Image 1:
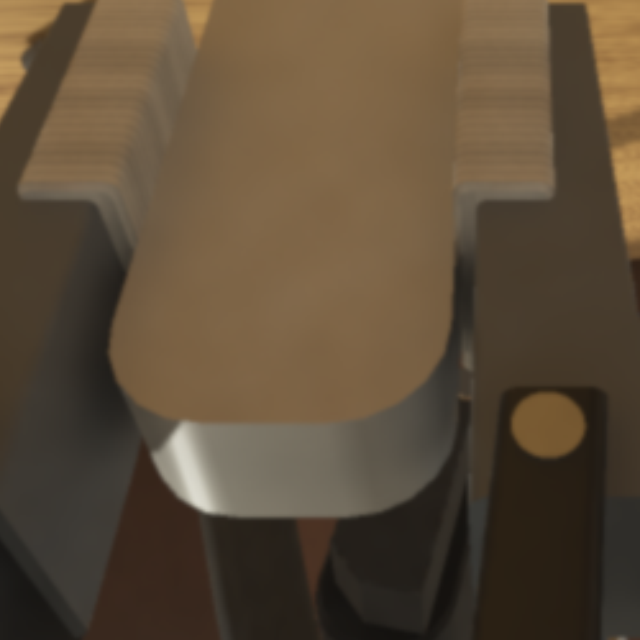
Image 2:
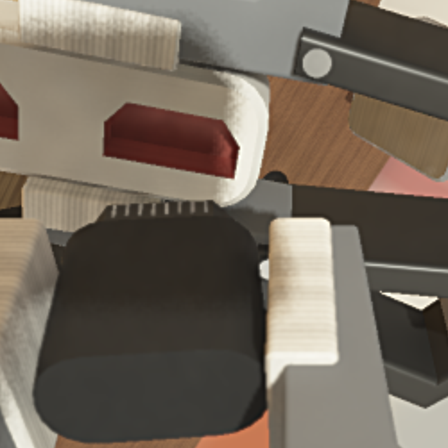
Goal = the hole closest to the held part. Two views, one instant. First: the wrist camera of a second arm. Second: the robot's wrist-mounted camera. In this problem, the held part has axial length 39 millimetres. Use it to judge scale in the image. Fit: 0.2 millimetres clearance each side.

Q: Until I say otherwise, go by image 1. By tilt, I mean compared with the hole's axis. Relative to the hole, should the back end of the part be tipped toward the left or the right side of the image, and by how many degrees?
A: Toward the right side, 2 degrees
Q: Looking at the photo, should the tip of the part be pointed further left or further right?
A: It should be pointed further left.
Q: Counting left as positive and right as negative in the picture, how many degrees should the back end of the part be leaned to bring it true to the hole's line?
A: -2°
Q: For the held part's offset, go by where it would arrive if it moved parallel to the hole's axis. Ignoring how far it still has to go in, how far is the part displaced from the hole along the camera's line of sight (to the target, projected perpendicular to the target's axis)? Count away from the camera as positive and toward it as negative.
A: -3.2 mm
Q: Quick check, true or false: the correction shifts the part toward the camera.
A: False
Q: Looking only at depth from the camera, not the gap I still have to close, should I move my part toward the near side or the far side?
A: Toward the far side.
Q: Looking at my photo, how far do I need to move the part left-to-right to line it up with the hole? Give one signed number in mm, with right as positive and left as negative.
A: -5.6 mm
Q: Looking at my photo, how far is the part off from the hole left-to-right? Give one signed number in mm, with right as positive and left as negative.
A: +5.6 mm
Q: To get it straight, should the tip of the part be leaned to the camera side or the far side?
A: Lean it 5° to the camera side.
